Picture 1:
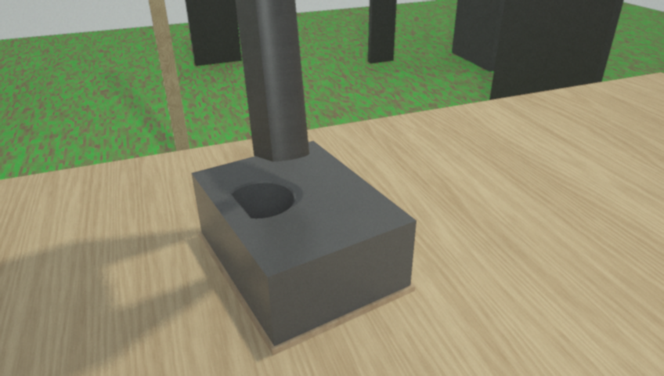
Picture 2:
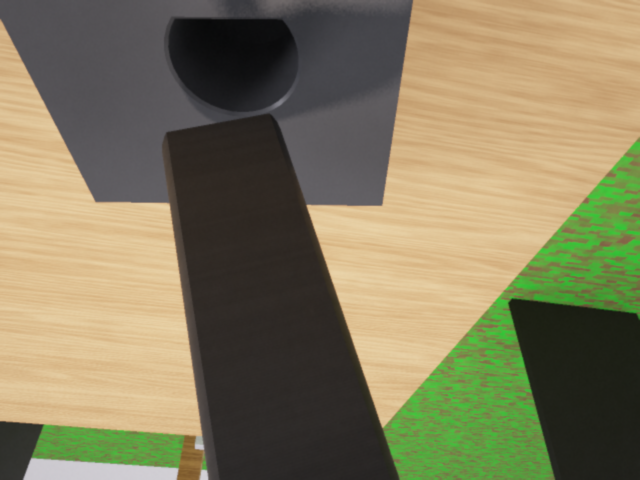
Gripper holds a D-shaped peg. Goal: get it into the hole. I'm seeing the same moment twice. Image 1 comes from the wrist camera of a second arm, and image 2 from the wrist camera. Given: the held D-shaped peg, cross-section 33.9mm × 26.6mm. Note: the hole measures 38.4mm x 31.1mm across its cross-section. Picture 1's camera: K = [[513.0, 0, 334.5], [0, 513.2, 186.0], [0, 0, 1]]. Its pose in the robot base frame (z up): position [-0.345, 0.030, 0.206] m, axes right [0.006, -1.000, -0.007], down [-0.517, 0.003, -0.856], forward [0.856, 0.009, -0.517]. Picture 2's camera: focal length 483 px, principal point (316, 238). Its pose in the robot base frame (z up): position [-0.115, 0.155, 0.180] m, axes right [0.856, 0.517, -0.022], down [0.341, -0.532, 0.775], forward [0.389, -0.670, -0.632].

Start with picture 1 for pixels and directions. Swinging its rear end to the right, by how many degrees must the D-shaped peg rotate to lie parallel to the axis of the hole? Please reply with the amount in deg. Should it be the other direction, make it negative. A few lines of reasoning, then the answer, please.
Tip at (279, 155)
50 mm back along its center line: (269, 63)
If it were straight, that would be at (272, 68)
The difference has a component of 2.6 px to the left
At about 1.94 px/mm, that's 2.6 / 1.94 = 1.3 mm
Its rear end leans asin(1.3 / 50) = 1° that way, so its tip points to the right
Answer: 1
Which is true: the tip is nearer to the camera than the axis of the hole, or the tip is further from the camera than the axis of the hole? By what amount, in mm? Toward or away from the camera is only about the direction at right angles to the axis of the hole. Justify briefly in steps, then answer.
Picture 1: tip at (279, 155), hole at (260, 198)
Picture 2: tip at (224, 148), hole at (233, 60)
Let g be the gap along the axis, d the offset away from picture 1's camera, and s the offset to the right in picture 1
s ≈ 12.4 mm
In picture 1 it looks 22.6 mm out along the axis: 0.85 g + 0.53 d - 0.01 s = 22.6
In picture 2 it looks 3.1 mm across the axis (right is positive): 1.0 d - 0.05 s = 3.1
Solving: g = 24.4 mm, d = 3.7 mm
Answer: further, 3.7 mm
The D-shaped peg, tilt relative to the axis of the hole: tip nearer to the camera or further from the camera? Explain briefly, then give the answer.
If it were straight, the D-shaped peg would be seen about 63° from end-on
It's seen about 80° from end-on
Its rear end leans 80 - 63 = 17° further from the camera, so its tip points nearer to the camera
Answer: nearer
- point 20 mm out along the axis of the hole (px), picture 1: (257, 167)
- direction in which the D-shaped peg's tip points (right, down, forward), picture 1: [0.08, 0.97, 0.24]
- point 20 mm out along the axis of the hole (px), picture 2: (224, 100)
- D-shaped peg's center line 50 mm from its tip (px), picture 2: (261, 301)
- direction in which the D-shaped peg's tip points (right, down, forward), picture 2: [-0.27, -0.80, 0.54]
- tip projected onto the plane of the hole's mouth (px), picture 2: (235, 97)
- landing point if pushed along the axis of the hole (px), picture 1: (281, 193)
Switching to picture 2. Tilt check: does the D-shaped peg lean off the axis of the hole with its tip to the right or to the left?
left
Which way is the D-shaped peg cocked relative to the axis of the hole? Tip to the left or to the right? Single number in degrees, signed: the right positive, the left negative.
-18
